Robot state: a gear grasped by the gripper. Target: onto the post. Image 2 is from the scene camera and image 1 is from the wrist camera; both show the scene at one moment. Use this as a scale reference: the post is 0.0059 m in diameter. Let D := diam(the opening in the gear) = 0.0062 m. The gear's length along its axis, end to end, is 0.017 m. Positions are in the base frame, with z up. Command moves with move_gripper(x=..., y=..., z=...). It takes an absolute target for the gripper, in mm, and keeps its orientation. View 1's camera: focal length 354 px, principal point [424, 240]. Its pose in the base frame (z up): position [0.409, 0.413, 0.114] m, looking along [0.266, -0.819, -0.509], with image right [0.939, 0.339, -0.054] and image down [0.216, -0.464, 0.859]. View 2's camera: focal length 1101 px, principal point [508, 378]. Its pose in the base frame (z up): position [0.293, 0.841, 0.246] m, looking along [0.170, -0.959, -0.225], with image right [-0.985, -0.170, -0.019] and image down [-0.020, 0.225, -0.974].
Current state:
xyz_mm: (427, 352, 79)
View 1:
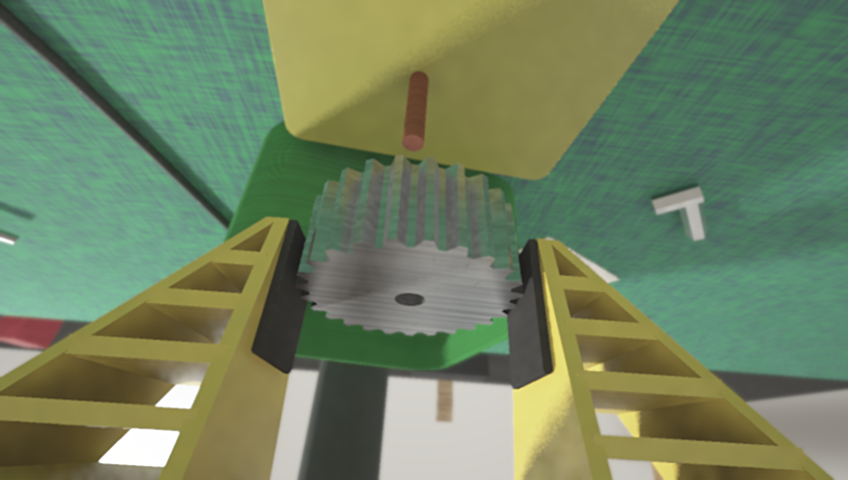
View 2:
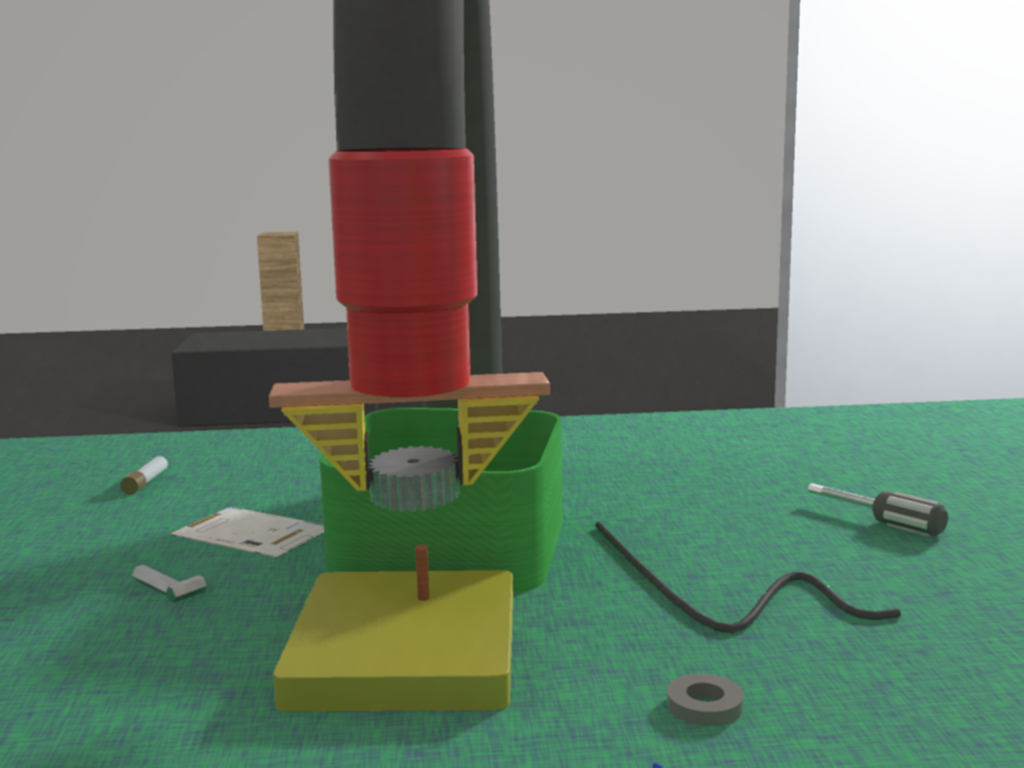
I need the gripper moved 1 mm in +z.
move_gripper(x=427, y=352, z=80)
